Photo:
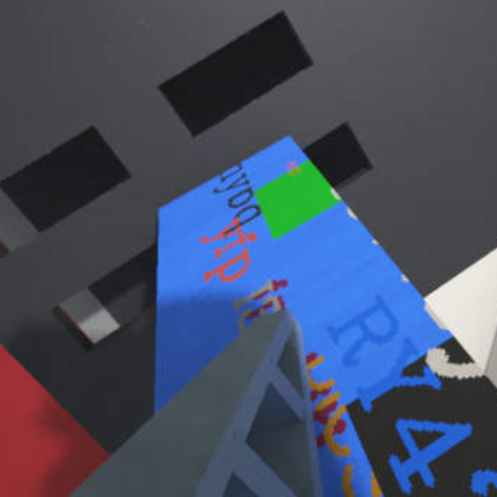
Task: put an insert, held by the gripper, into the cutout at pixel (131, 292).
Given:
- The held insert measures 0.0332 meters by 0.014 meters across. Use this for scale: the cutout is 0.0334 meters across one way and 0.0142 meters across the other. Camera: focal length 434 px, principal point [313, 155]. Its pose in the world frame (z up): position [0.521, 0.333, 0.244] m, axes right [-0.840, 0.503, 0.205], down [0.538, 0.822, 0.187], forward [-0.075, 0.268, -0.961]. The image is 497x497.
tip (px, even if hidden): [239, 192]
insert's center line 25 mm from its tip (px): [260, 250]
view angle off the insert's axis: 26.9 degrees
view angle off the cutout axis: 29.1 degrees
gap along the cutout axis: 2 mm
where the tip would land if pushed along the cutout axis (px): [238, 189]
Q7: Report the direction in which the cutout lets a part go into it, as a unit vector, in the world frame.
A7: [0.00, 0.00, -1.00]
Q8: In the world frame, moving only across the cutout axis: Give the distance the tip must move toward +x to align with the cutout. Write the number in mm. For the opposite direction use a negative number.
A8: +35
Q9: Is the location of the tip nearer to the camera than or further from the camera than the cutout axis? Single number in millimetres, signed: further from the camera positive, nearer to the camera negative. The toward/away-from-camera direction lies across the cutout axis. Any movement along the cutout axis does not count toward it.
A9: -30
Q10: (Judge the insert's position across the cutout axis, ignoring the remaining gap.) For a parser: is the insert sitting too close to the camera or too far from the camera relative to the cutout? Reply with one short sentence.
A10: It is too close to the camera.
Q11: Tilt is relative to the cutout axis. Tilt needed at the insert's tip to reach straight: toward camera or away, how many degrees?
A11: Away, 8.4°
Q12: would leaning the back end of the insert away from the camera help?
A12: no
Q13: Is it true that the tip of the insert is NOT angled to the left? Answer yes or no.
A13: no
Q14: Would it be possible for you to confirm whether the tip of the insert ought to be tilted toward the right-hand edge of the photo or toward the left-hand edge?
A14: It ought to be tilted toward the right-hand edge.
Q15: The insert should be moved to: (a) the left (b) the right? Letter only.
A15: a
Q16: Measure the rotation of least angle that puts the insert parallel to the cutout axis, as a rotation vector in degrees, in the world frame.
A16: [12, 0, 0]
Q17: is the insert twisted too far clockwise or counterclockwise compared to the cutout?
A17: clockwise
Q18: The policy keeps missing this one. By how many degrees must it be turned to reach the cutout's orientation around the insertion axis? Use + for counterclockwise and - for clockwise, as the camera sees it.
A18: 3.1°
